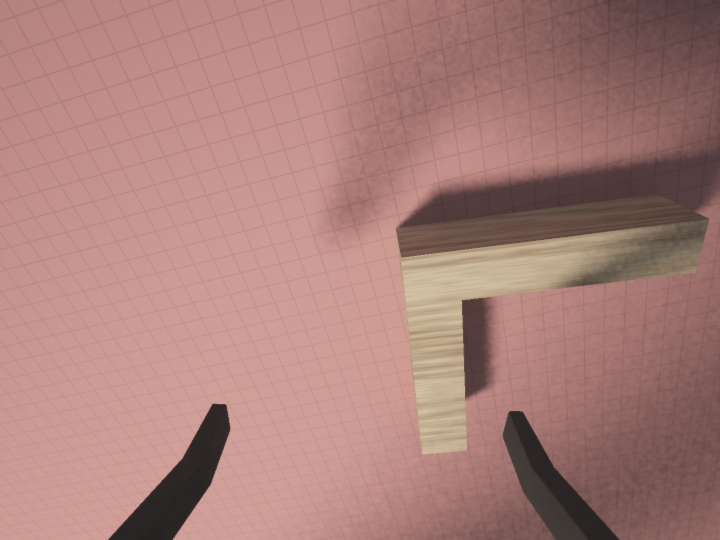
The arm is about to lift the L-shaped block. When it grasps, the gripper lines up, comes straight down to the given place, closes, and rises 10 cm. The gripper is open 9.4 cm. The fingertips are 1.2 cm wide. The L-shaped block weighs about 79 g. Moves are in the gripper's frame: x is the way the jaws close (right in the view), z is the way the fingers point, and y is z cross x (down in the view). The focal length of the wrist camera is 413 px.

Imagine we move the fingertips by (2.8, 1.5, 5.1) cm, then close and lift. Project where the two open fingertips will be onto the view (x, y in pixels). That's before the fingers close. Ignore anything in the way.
(323, 356) and (524, 362)

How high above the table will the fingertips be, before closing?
1.9 cm

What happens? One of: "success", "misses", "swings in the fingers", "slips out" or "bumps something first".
success

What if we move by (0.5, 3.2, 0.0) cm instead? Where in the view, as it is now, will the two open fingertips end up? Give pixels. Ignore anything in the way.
(252, 479) and (502, 485)

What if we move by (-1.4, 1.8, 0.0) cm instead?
(196, 452) and (457, 458)

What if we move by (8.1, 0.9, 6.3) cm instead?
(436, 334) and (628, 339)

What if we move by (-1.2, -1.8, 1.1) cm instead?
(197, 353) and (470, 360)

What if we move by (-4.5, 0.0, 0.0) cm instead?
(95, 414) and (373, 421)

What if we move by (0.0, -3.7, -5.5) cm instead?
(114, 508) and (639, 520)

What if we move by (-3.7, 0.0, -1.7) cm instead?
(90, 457) and (401, 465)
